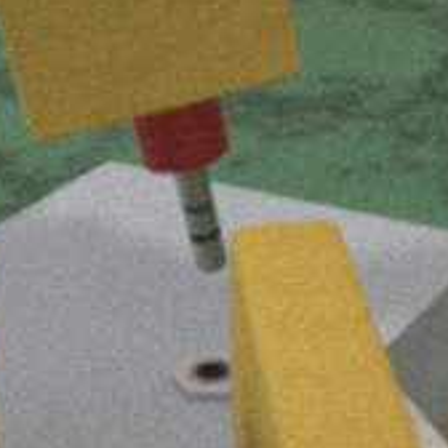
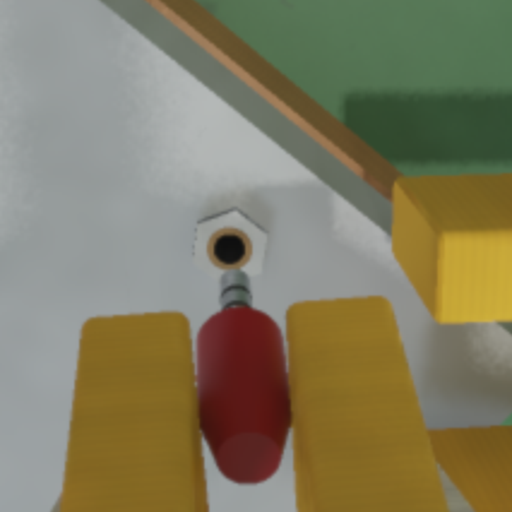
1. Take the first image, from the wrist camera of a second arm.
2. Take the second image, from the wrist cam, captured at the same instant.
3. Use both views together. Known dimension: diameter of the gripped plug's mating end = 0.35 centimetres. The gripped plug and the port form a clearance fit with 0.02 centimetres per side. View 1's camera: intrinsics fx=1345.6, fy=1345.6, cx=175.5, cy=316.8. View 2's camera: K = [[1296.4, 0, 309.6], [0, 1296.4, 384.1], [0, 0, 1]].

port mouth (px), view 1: (212, 371)
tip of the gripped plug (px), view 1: (213, 268)
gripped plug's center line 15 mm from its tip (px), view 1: (184, 144)
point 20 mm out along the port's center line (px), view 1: (200, 211)
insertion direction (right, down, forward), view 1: [0.07, 0.87, 0.48]
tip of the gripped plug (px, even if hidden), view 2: (234, 280)
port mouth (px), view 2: (229, 249)
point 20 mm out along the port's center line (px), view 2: (227, 308)
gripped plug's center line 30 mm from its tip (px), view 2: (246, 433)
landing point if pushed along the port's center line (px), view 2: (235, 242)
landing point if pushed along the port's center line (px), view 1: (220, 373)
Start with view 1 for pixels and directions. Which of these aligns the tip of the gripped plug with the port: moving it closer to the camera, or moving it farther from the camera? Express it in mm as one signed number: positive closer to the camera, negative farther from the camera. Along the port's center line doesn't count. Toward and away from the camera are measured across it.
-0.7
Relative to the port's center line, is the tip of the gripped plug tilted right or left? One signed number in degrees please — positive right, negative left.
8
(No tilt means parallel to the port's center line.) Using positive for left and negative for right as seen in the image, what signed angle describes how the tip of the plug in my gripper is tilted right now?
-8°
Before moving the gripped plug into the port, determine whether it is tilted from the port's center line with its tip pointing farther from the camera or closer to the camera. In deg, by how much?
farther, 3°
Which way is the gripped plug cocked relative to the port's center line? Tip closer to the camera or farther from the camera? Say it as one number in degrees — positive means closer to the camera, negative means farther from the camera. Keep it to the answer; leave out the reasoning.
-3
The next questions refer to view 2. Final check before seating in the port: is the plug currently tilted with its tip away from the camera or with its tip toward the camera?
It is tilted with its tip 8° toward the camera.
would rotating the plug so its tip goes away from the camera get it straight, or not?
yes
